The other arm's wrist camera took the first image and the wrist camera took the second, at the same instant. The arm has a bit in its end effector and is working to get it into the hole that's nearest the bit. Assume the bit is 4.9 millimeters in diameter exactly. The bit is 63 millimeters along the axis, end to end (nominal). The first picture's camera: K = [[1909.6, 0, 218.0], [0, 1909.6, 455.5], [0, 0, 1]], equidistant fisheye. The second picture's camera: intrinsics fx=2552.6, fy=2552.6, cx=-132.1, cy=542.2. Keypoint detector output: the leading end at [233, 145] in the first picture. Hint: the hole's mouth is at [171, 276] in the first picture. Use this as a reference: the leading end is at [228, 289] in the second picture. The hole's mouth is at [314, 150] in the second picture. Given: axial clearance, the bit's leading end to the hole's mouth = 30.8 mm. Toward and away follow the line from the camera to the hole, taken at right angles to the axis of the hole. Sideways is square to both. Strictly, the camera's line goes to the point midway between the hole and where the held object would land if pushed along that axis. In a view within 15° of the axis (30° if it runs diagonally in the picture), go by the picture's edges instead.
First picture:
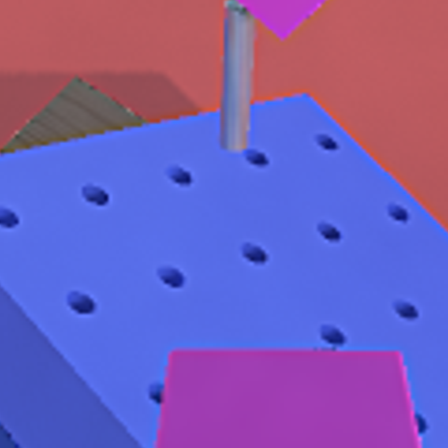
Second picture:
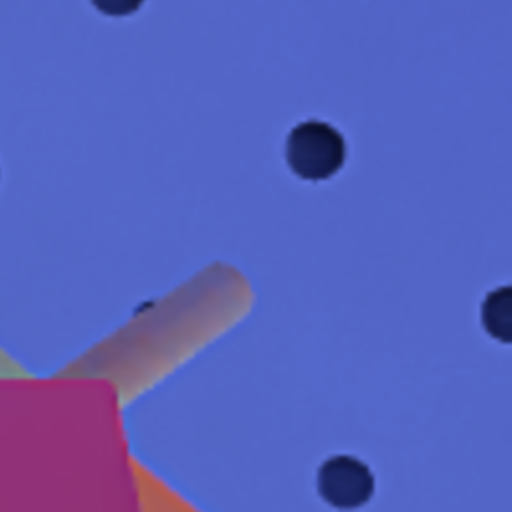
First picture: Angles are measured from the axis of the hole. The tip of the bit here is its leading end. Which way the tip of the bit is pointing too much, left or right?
It points too much to the right.

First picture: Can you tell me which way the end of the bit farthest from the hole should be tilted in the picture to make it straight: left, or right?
Right

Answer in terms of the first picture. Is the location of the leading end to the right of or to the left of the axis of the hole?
Left

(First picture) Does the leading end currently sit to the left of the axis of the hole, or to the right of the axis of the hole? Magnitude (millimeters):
Left, 1.3 mm

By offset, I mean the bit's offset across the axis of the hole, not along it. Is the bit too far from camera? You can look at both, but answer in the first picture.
No

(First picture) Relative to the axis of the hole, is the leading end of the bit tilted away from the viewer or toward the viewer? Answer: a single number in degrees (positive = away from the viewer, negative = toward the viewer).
8

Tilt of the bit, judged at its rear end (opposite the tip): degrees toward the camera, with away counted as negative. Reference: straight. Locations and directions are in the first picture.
8°
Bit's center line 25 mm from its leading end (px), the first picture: [240, 18]
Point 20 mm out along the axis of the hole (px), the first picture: [216, 192]
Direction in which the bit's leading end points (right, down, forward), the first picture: [-0.04, 0.70, 0.72]
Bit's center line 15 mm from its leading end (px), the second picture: [118, 368]
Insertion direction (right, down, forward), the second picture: [0.31, -0.43, 0.85]
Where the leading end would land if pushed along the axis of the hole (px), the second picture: [296, 166]
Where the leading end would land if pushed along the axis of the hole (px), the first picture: [161, 278]

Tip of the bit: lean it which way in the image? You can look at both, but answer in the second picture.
Left
